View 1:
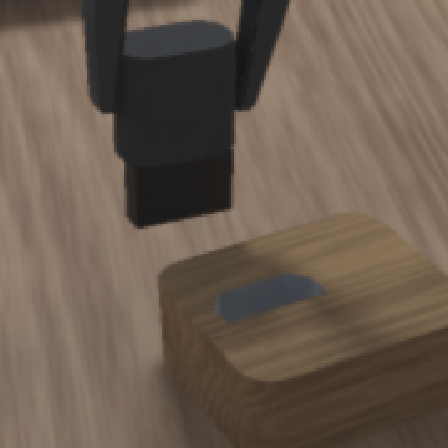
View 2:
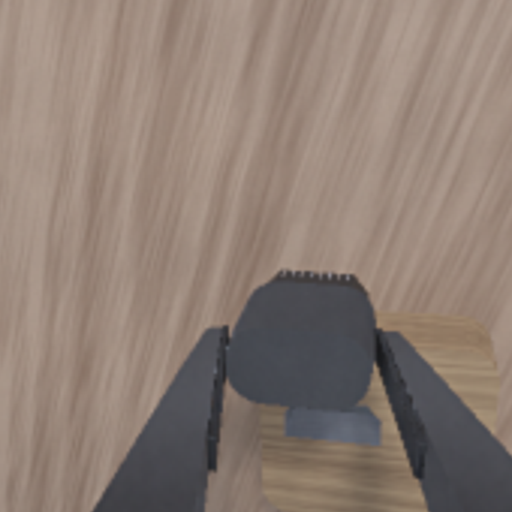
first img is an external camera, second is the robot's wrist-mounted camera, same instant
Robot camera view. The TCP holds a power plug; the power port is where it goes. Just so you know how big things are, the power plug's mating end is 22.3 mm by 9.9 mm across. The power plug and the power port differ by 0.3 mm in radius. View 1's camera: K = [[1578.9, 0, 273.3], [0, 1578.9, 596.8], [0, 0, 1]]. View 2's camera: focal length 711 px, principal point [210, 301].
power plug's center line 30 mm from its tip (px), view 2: [300, 351]
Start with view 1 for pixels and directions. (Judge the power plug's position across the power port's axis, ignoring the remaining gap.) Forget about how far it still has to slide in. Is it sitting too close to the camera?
No
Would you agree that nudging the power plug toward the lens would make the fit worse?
No
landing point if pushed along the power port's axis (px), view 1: [177, 226]
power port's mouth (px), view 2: [331, 421]
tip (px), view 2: [315, 293]
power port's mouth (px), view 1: [265, 295]
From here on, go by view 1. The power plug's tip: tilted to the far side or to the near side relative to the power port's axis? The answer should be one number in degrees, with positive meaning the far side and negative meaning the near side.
-1
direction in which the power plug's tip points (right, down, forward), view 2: [0.22, -0.35, 0.91]
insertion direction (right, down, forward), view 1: [0.01, 0.73, 0.68]
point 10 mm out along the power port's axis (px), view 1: [264, 252]
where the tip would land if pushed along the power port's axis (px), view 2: [318, 287]
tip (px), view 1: [176, 209]
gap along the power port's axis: 3.9 mm
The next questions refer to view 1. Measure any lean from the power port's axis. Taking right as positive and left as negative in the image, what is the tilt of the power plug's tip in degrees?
-2°
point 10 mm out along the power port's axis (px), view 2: [326, 444]
